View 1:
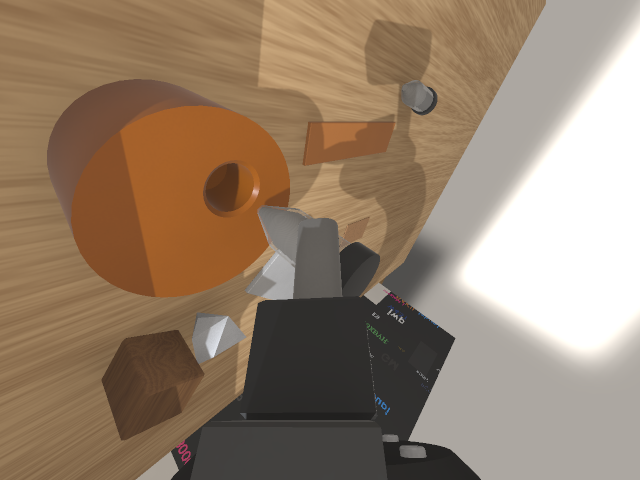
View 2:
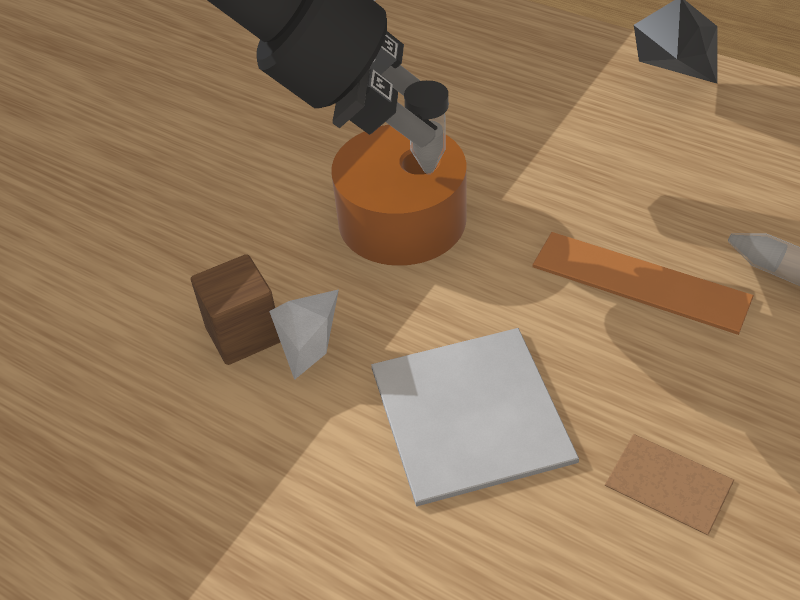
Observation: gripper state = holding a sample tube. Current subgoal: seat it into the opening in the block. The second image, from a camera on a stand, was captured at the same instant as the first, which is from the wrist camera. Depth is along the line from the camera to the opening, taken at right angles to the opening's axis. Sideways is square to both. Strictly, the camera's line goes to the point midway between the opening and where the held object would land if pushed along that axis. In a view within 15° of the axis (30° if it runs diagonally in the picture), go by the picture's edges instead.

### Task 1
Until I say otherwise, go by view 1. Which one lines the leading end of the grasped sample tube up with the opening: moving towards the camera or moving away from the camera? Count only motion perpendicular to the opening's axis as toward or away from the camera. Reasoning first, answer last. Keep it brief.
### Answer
View 1: tip at [261, 210], opening at [233, 190]
View 2: tip at [428, 171], opening at [420, 160]
Let g be the gap along the axis, d the offset away from view 1's camera, and s the offset downward in view 1
s ≈ -0.6 mm
In view 1 it looks 16.1 mm out along the axis: 0.62 g + 0.78 d = 16.1
In view 2 it looks -7.2 mm out along the axis: 0.76 g - 0.63 d - 0.18 s = -7.2
Solving: g = 4.5 mm, d = 17.0 mm
Answer: Towards

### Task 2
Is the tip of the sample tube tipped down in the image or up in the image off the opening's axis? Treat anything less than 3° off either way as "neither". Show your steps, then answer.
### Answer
Tip at [261, 210]
50 mm back along its center line: [335, 266]
If it were straight, that would be at [334, 266]
The difference has a component of 0.5 px up in the image
At about 2.47 px/mm, that's 0.5 / 2.47 = 0.2 mm
Its tail end leans asin(0.2 / 50) = 0° that way
Answer: neither
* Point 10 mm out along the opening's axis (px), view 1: [246, 200]
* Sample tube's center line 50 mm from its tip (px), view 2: [426, 109]
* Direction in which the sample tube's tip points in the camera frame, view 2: [0.05, 0.66, 0.75]
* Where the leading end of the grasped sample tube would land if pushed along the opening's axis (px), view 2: [429, 176]
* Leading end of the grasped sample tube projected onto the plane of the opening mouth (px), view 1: [256, 206]
